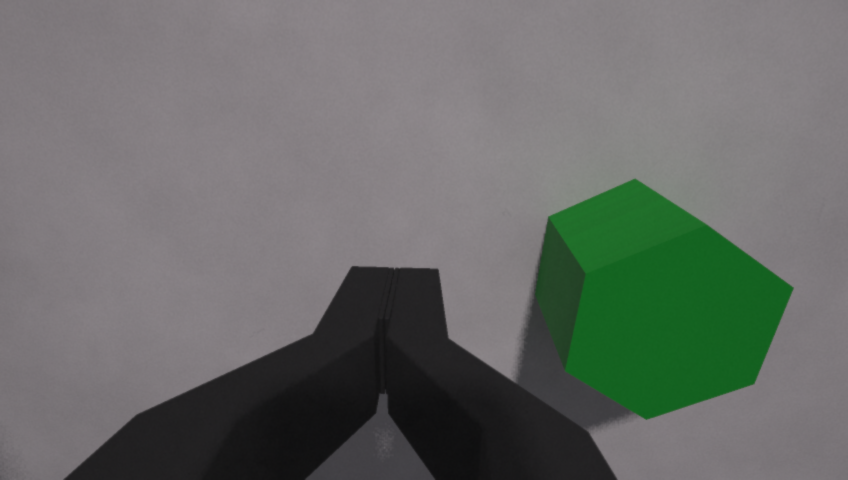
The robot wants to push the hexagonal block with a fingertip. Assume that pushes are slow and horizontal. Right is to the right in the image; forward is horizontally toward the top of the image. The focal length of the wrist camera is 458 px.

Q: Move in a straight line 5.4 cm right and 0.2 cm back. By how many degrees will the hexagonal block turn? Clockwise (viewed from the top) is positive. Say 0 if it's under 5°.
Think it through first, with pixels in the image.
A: The push goes from [395, 301] to [609, 312].
In the image, it goes mostly right.
The center of mass is at [640, 291]. Projected to the push's height, it's at [663, 318].
The push's line passes through the center of mass.
Pushing right, through the center of mass, slides it with almost no turn.
Answer: 0
